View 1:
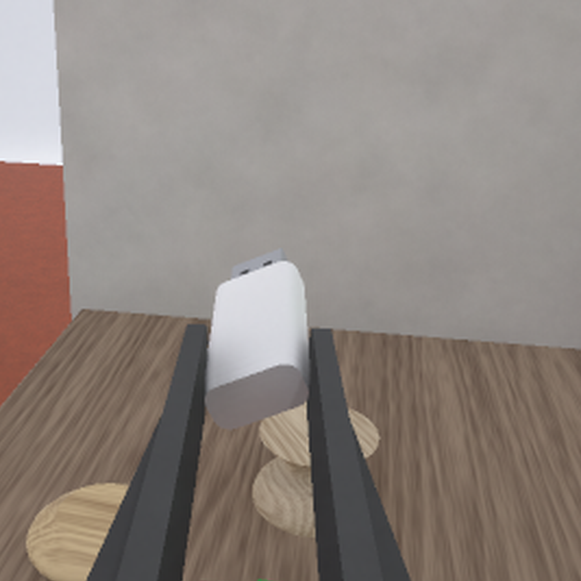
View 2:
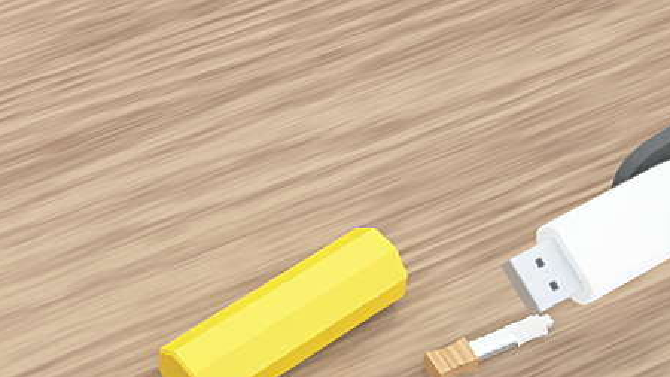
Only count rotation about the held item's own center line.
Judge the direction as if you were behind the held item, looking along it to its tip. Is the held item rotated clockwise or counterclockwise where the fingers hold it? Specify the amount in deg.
counterclockwise, 25°
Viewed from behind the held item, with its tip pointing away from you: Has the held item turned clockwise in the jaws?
no
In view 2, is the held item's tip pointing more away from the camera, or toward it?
toward
